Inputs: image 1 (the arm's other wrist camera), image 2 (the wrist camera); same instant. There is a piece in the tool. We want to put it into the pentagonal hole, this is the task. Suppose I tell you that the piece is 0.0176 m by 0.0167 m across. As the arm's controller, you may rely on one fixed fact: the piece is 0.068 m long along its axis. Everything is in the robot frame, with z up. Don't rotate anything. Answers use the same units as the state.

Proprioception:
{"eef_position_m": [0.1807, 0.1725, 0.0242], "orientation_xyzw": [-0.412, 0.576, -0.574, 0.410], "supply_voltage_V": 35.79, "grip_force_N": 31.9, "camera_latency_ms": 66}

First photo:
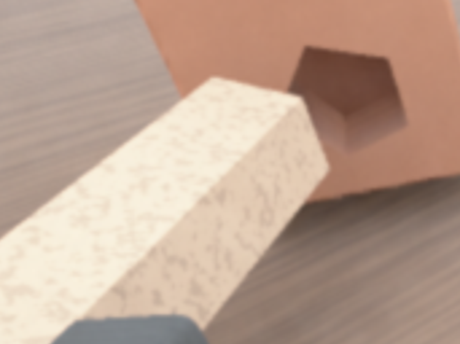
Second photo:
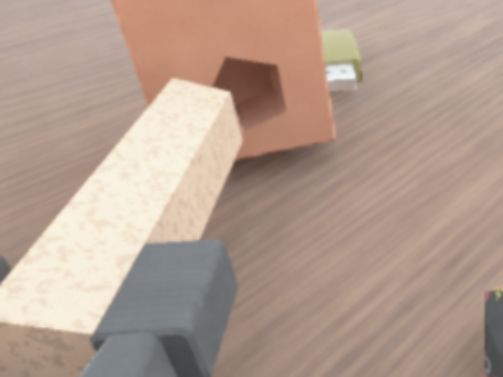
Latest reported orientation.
[-0.412, 0.576, -0.574, 0.410]
